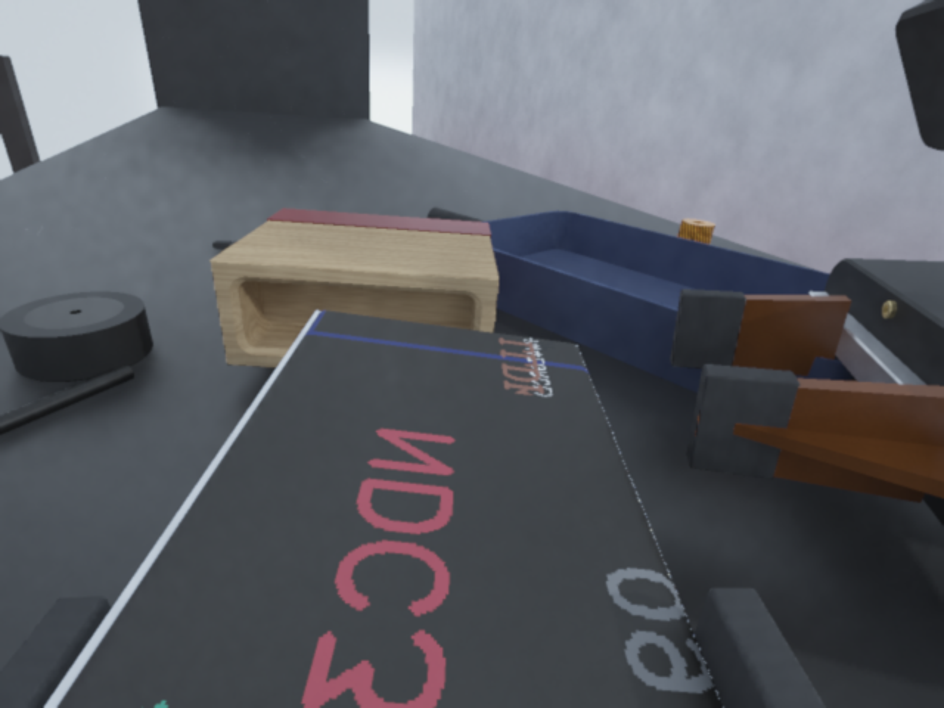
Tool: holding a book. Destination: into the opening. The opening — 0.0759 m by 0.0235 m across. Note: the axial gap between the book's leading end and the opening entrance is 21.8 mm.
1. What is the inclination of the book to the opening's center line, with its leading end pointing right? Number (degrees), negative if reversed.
+1
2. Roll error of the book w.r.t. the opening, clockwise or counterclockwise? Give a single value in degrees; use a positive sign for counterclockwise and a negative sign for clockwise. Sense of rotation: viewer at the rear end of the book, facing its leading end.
-4
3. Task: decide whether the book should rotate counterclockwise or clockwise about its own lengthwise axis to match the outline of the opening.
counterclockwise
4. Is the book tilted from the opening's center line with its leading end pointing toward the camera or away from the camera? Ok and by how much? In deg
1° toward
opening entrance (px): (358, 323)
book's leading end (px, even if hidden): (446, 360)
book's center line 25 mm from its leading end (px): (441, 408)
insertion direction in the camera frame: [-0.03, -0.46, 0.89]
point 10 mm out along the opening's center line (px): (352, 336)
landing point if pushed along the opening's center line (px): (447, 329)
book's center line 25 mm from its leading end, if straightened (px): (444, 407)
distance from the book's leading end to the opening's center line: 29 mm
